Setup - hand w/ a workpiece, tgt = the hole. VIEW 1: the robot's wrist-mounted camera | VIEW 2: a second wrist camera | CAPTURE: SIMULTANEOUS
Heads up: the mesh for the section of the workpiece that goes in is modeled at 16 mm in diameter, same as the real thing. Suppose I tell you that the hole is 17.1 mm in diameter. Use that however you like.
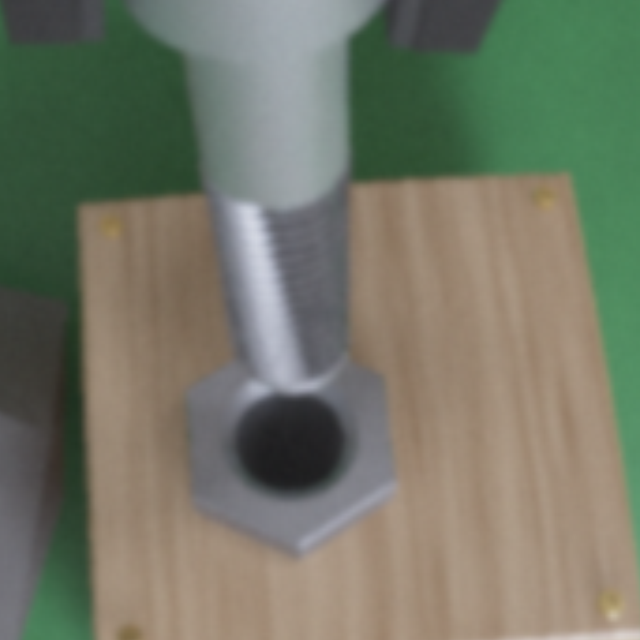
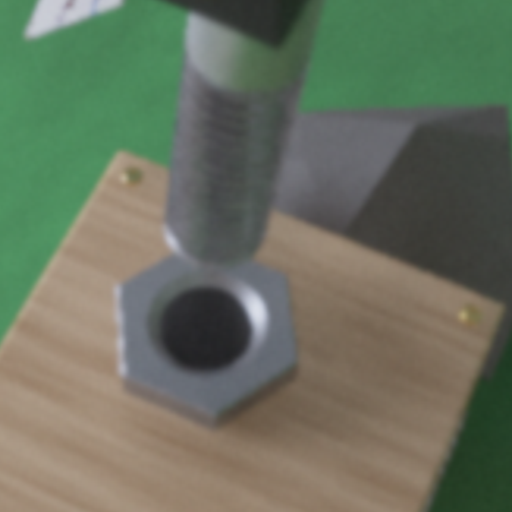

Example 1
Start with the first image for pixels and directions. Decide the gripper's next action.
Swing the workpiece's rear end 3° right and 4° to the near side, pivoting on its tip. Shift the workpiece 1 mm to the near side. Then guide it straight in.
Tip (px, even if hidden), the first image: [290, 341]
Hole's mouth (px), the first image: [289, 434]
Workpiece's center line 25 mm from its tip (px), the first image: [282, 238]
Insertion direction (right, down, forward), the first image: [0.10, 0.27, 0.96]
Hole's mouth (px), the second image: [206, 322]
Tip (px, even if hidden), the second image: [214, 228]
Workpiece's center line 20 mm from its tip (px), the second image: [229, 151]
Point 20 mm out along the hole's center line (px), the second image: [208, 264]
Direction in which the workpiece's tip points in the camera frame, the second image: [-0.09, 0.42, 0.90]
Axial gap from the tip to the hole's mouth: 32 mm
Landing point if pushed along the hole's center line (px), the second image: [211, 325]
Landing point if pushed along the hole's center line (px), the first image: [289, 429]
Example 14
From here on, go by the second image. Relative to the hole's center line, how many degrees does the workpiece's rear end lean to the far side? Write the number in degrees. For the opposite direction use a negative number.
0
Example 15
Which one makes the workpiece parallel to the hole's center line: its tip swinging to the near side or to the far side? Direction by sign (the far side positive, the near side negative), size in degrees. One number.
0
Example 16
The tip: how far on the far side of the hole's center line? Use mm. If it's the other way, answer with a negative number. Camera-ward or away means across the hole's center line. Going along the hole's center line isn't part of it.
0
